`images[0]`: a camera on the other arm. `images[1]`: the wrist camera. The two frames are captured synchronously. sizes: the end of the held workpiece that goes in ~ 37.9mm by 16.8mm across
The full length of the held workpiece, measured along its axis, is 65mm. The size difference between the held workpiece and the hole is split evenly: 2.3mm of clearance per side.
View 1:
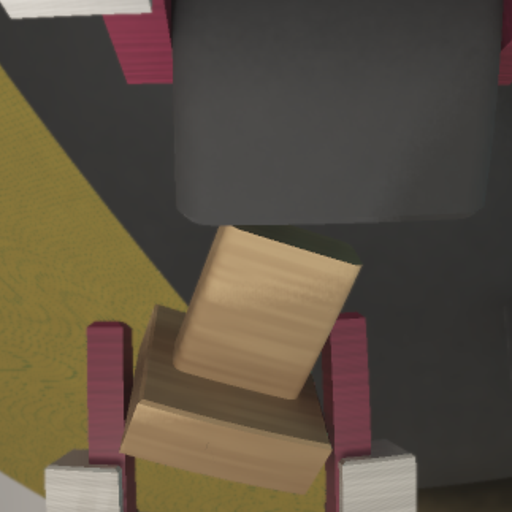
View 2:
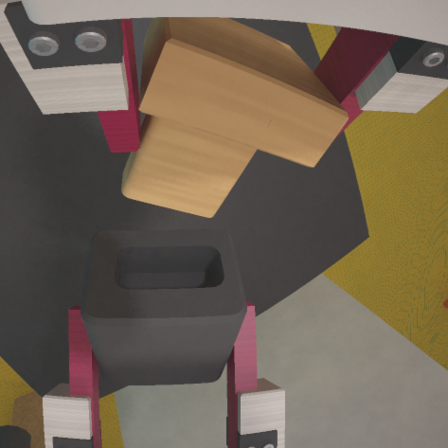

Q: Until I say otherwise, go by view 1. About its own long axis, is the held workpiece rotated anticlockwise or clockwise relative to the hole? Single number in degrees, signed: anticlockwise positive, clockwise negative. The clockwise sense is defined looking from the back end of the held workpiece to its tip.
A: 0
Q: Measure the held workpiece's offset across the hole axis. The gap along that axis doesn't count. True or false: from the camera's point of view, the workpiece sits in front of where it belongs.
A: False
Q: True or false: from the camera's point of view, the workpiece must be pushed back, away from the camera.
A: False
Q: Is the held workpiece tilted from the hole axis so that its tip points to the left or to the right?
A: right
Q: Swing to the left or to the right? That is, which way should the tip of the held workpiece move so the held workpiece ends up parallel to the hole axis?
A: left
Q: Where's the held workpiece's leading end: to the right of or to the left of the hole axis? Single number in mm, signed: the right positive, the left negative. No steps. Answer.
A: -3
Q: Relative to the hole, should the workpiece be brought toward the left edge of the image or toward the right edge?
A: It should be brought toward the right edge.
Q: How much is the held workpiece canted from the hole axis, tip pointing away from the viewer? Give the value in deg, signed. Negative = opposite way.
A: 6
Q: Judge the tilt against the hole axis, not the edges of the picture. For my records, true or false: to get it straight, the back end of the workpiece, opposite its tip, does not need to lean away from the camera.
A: False
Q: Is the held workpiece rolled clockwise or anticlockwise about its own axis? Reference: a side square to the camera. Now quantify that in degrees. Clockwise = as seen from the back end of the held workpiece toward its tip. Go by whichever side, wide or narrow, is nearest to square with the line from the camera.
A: clockwise, 15°
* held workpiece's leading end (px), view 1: (293, 235)
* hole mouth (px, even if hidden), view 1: (309, 181)
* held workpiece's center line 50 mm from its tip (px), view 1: (229, 383)
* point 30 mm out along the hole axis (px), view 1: (302, 298)
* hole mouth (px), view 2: (169, 266)
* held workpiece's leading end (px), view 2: (168, 192)
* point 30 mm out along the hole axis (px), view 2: (171, 210)
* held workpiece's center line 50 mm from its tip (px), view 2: (226, 82)
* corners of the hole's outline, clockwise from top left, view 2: (116, 246), (218, 245), (226, 286), (113, 289)
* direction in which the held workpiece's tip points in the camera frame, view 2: [-0.36, 0.72, 0.60]
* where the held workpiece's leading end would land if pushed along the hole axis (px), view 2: (167, 232)
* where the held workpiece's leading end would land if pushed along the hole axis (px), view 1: (297, 156)
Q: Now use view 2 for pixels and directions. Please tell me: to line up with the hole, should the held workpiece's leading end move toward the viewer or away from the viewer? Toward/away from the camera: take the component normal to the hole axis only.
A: toward
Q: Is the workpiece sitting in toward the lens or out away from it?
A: out
